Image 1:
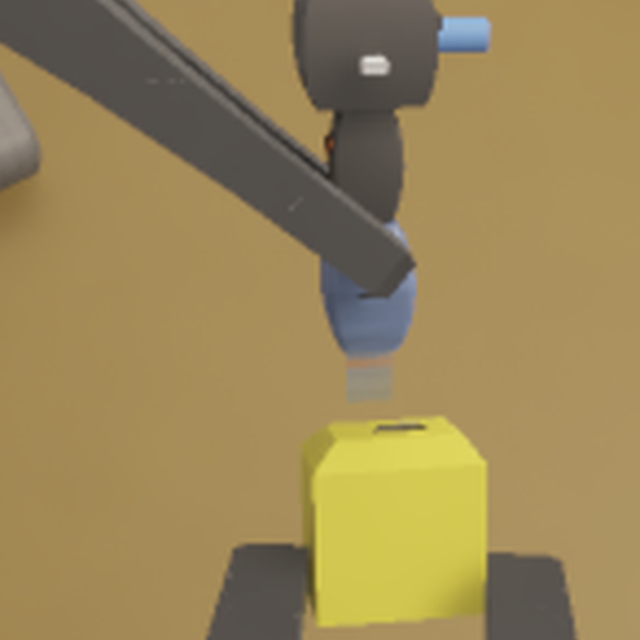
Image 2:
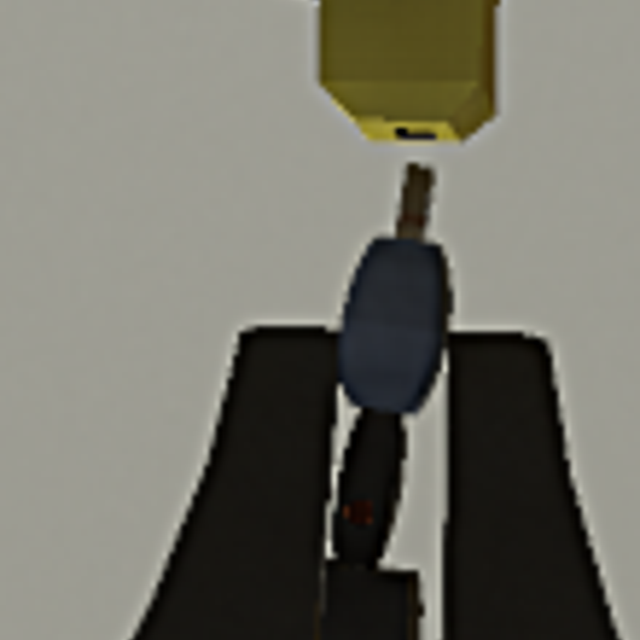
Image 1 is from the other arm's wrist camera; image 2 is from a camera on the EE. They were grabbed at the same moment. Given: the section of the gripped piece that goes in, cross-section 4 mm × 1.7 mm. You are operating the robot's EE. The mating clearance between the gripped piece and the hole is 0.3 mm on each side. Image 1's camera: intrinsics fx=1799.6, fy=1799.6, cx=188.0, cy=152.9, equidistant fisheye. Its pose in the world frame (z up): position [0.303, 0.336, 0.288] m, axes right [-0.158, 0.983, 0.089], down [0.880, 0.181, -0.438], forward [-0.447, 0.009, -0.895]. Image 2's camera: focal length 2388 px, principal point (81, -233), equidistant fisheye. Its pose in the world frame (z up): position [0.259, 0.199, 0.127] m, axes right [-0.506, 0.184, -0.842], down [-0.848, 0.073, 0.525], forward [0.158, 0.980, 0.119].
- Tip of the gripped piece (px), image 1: (368, 398)
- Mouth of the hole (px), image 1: (400, 427)
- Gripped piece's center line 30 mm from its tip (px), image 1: (364, 60)
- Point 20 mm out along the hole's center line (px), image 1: (395, 202)
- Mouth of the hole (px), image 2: (415, 134)
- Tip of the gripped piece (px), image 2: (422, 167)
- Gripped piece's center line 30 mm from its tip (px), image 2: (347, 616)
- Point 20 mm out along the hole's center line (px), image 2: (403, 431)
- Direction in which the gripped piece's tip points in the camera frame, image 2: [0.18, -0.95, 0.26]
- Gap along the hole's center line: 2.6 mm
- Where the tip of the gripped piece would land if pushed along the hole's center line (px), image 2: (423, 128)
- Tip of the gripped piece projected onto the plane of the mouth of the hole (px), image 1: (368, 427)
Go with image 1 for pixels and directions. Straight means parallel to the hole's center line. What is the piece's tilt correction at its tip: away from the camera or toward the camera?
The tip needs 7° toward the camera.
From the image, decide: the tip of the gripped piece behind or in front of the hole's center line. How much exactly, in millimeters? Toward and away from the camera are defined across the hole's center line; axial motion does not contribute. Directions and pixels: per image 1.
Behind, 0.4 mm
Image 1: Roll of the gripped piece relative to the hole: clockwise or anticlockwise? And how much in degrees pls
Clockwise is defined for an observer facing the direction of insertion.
Clockwise, 1°
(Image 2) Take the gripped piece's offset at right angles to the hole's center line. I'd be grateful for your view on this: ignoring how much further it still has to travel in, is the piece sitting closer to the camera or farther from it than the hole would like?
closer
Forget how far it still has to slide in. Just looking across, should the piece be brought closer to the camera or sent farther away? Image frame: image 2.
farther away
